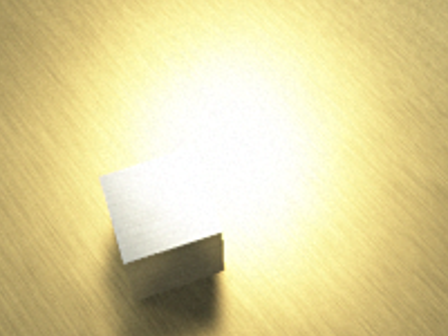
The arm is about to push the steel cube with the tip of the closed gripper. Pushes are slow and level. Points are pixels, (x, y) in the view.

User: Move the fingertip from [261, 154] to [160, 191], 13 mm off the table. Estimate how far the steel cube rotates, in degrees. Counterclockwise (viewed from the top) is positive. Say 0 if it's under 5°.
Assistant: 54
